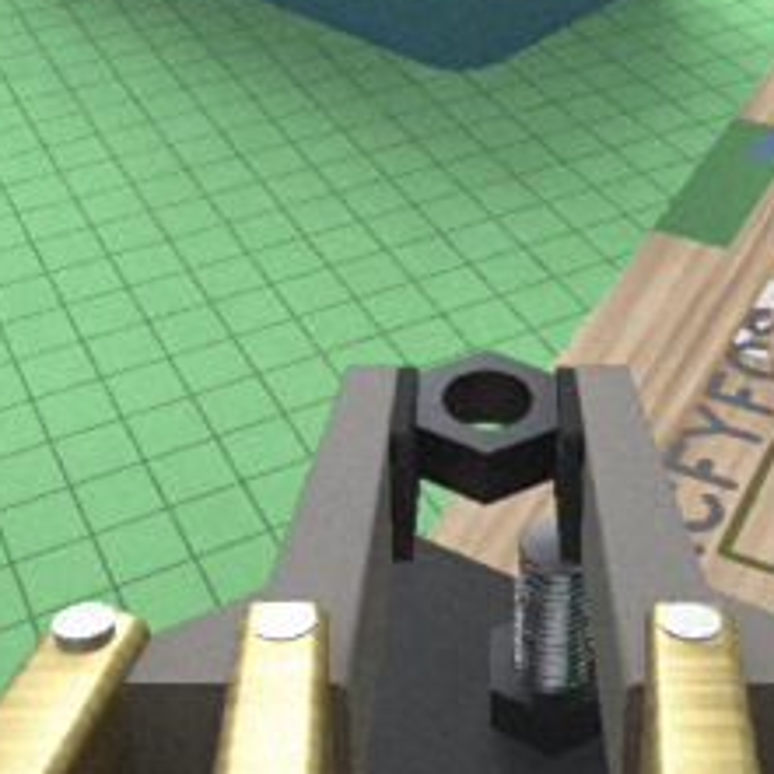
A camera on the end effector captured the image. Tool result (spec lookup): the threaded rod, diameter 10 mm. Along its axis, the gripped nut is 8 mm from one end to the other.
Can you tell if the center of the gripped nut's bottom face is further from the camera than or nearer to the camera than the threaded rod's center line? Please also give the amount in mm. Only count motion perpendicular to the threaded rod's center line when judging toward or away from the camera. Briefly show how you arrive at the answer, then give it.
Leading end at [486, 453], threaded rod at [559, 541]
Gap along the axis ≈ 6.9 mm
Pushed straight on, it lands at [486, 495]
Its miss has a component of 45.0 px further from the camera
Scale that way ≈ 5.96 px/mm
Offset = 45.0 / 5.96 = 7.6 mm
=> Further, 7.6 mm
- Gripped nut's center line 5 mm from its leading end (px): [486, 421]
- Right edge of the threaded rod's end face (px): [600, 543]
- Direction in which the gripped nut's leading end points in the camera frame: [-0.02, 0.76, 0.64]
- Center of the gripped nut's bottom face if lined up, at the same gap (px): [561, 500]
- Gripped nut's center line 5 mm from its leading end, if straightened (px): [486, 421]
